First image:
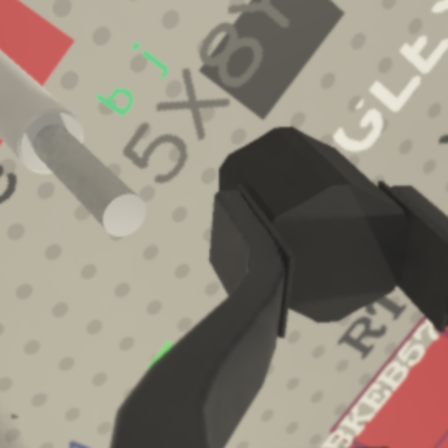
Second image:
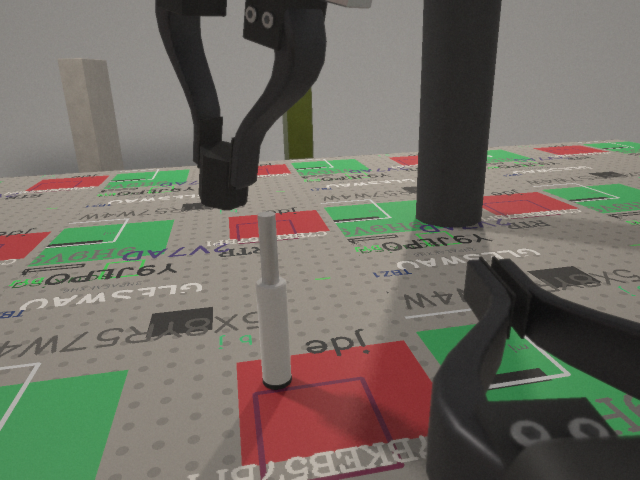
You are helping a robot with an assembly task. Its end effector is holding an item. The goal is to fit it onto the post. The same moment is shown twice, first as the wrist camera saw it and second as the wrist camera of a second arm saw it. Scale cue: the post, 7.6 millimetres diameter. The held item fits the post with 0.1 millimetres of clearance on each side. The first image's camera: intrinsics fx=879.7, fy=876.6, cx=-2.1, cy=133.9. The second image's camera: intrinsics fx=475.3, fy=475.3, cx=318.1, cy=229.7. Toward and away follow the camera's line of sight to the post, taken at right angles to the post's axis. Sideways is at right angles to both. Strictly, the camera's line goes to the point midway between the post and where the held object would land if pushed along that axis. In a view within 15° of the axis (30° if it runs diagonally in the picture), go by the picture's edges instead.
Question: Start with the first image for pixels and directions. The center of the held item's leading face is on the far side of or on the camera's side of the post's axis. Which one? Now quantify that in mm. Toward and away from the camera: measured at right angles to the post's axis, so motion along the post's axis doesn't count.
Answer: far side, 18 mm
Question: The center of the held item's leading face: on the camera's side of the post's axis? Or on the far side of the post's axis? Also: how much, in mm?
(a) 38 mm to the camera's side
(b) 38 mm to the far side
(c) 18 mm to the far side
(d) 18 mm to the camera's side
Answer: c
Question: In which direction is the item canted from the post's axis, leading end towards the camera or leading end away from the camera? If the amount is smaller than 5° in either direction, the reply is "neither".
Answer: away
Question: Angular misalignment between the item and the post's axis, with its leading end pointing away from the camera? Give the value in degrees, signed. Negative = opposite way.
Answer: 13.1
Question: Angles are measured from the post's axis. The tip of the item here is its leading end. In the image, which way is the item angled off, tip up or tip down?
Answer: Tip up
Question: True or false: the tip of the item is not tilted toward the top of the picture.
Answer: False
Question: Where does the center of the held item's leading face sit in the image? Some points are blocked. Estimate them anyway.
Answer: (278, 188)
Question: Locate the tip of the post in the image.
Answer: (124, 215)
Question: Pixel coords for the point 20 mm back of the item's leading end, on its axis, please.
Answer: (326, 245)
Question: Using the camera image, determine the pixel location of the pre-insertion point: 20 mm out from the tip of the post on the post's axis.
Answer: (188, 279)
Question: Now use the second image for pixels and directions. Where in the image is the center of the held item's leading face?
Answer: (222, 198)
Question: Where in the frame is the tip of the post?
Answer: (266, 214)
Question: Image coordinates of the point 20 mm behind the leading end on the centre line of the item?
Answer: (225, 157)
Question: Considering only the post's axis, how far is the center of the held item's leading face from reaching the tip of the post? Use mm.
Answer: 3 mm
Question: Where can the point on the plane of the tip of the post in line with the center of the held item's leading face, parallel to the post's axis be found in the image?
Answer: (223, 205)
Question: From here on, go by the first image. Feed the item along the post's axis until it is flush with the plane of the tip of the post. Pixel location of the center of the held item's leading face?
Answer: (267, 180)
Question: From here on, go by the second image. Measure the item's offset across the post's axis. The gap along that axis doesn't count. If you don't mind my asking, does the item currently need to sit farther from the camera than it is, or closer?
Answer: closer
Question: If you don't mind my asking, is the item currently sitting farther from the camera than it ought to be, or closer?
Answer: farther
